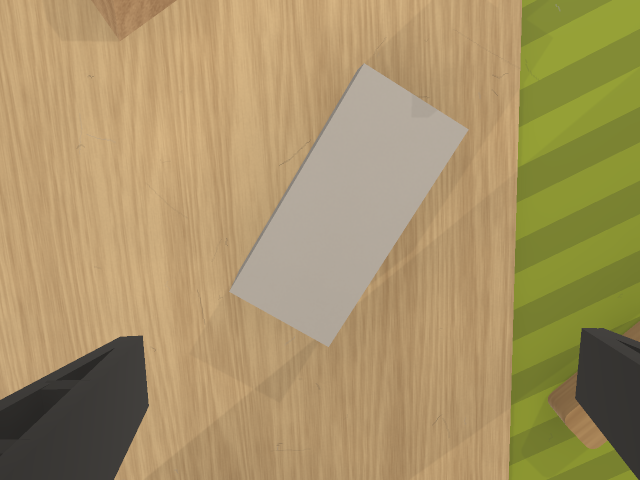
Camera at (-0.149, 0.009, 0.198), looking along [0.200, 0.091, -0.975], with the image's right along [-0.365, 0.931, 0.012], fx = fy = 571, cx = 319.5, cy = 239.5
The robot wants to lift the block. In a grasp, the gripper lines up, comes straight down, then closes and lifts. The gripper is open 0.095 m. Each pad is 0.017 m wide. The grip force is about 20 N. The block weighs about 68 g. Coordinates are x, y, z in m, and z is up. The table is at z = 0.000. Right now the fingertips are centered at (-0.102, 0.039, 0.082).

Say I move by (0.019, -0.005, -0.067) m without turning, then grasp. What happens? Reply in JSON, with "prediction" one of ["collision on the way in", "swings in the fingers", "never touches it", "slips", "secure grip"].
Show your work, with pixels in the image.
Open fingertips: (170, 326) and (451, 321)
Their height above the table: 0.015 m
Way in: clear.
The fingers overlap it by 0.010 m from their tips.
They meet a corner or a slope.
That's too steep for friction to hold.
Answer: {"prediction": "slips"}

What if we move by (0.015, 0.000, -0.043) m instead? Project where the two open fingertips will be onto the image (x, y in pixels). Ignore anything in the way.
(171, 351) and (489, 345)

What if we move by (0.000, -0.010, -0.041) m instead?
(155, 296) and (484, 291)

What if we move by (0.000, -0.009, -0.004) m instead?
(111, 348) and (532, 341)

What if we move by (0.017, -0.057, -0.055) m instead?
(3, 280) and (310, 275)

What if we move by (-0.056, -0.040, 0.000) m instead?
(37, 53) and (528, 47)

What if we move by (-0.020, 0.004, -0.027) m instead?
(215, 262) and (580, 256)

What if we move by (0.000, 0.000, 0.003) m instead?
(141, 377) and (584, 370)
